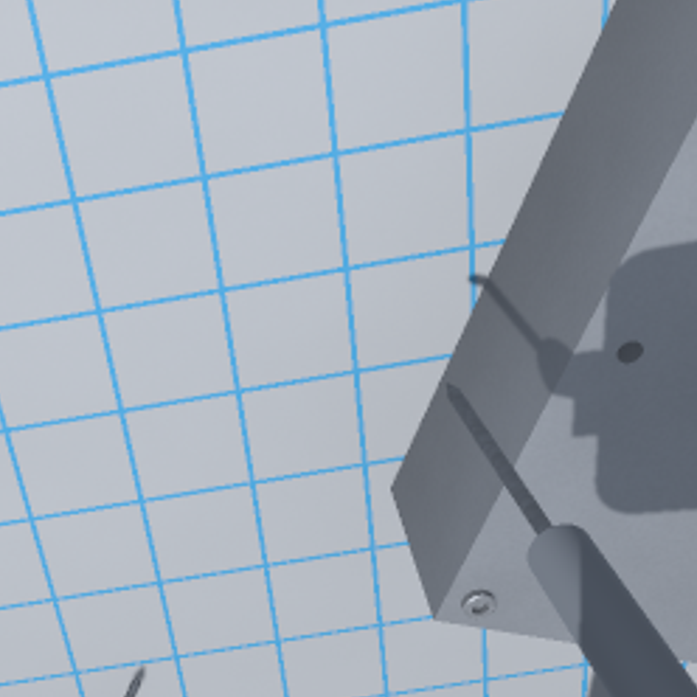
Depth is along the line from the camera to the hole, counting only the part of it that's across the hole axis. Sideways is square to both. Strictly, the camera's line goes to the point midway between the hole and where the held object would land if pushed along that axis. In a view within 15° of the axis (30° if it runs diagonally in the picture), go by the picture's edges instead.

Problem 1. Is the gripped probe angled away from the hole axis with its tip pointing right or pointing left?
Left
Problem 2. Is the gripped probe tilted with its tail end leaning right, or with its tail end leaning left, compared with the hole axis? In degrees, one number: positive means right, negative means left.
6
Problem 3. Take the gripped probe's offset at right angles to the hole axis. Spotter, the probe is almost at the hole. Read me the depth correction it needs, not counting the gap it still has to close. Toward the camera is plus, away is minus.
-18.5 mm
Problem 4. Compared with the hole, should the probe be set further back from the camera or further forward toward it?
Further back
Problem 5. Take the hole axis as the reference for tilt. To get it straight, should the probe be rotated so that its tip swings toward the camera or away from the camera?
Toward the camera
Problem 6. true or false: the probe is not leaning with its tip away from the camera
false
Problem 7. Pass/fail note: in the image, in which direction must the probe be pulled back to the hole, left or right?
Right
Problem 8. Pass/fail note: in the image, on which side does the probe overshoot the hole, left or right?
Left
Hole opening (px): (630, 352)
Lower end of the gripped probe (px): (447, 383)
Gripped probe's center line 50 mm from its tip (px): (601, 614)
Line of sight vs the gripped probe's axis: 33°
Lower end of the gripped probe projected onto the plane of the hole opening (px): (427, 337)
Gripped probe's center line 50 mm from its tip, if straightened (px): (567, 662)
